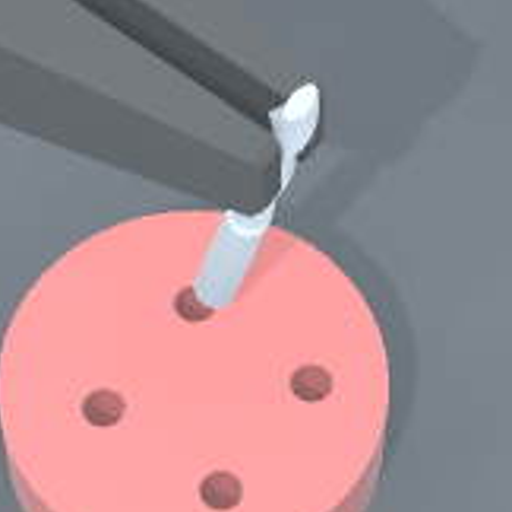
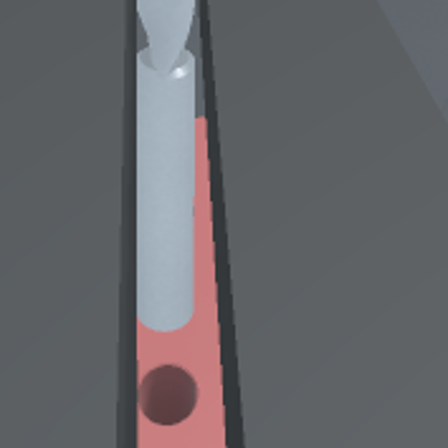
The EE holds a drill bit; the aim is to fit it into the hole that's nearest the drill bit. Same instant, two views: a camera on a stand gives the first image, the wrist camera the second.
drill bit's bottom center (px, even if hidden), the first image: (214, 289)
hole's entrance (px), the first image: (195, 302)
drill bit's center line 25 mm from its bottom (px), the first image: (234, 244)
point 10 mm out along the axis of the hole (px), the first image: (194, 278)
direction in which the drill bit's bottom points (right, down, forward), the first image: [-0.17, 0.31, 0.93]
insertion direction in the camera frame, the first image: [-0.01, 0.46, 0.89]
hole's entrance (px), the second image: (167, 393)
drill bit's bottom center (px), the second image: (164, 313)
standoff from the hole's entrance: 1.07 cm
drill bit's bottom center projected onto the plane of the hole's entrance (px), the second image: (166, 358)
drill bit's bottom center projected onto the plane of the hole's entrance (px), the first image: (214, 315)
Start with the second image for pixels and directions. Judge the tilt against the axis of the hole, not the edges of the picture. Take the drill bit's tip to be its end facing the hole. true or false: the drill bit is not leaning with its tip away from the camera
true
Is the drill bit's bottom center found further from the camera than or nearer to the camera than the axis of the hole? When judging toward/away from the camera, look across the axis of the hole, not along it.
further
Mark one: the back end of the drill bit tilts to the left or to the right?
right
